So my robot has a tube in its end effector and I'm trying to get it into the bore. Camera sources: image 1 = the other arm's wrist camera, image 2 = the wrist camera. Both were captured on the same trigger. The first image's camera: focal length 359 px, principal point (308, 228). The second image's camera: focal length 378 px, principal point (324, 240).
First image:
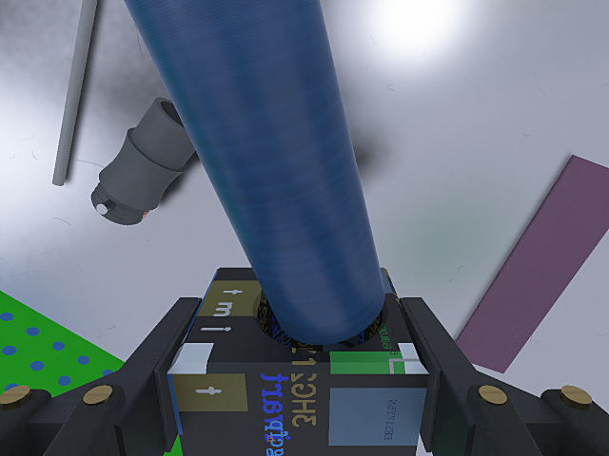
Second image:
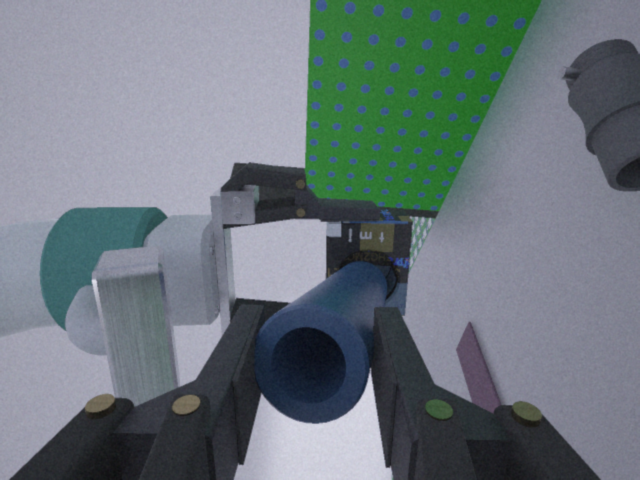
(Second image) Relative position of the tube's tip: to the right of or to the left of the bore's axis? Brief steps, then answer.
Tip at (360, 287), bore at (367, 280)
Gap along the axis ≈ 5.0 mm
Pushed straight in, it lands at (359, 283)
Its miss has a component of 8.1 px to the left
Scale that way ≈ 1.74 px/mm
Offset = 8.1 / 1.74 = 4.7 mm
=> left
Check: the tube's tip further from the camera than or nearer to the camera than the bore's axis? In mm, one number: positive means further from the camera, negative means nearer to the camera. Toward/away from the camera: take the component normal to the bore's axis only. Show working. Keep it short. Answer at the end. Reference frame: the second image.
The second image: tip at (360, 287), bore at (367, 280)
The first image: tip at (329, 298), bore at (319, 304)
Let g be the gap along the axis, d the offset away from the second image's camera, and s the offset to the right in the second image
s ≈ -4.7 mm
In the second image it looks 3.2 mm out along the axis: 0.42 g + 0.91 d + 0.02 s = 3.2
In the first image it looks 1.8 mm out along the axis: 0.82 g + 0.15 d + 0.55 s = 1.8
Solving: g = 5.1 mm, d = 1.3 mm
=> 1.3
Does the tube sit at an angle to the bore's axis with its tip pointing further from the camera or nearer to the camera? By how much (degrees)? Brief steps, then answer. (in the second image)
Tip at (360, 287)
50 mm back along its center line: (348, 304)
If it were straight, that would be at (369, 336)
The difference has a component of 31.1 px nearer to the camera
At about 2.03 px/mm, that's 31.1 / 2.03 = 15.3 mm
Its tail end leans asin(15.3 / 50) = 18° that way, so its tip points further from the camera
=> further, 18°
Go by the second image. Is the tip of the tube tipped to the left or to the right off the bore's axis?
right
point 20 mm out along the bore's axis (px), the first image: (320, 240)
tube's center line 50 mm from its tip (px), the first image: (266, 117)
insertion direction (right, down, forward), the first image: [0.00, 0.92, 0.38]
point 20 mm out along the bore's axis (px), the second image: (371, 295)
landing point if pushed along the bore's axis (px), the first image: (328, 313)
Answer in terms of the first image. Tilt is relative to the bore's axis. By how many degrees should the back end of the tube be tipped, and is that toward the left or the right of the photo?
15°, toward the right.
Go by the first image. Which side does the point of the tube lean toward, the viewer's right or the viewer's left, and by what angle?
The viewer's right, 15°
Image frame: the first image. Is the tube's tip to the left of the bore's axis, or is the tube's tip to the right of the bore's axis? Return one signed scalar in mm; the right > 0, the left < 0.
2.5
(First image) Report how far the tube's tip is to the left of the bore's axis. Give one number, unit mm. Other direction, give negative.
-2.5
